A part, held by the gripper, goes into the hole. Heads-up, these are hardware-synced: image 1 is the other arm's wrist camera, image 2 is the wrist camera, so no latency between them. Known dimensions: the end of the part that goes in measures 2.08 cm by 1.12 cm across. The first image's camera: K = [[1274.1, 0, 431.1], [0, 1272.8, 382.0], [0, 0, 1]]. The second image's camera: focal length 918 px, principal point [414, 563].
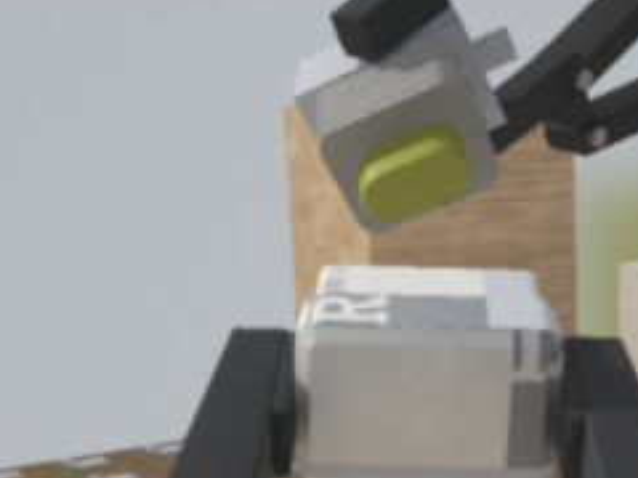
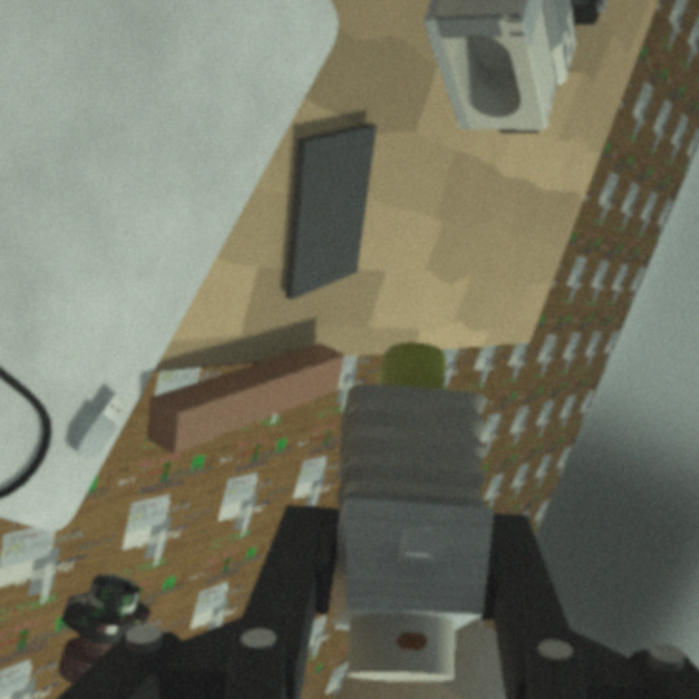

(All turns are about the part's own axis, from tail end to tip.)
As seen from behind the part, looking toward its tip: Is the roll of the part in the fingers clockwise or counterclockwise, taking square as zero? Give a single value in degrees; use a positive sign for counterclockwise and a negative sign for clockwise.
-6.4

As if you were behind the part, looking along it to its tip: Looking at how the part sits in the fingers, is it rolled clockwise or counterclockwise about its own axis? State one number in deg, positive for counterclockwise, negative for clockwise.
-6.4

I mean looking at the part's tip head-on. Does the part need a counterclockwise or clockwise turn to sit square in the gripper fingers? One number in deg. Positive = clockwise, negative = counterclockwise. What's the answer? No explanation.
6.4
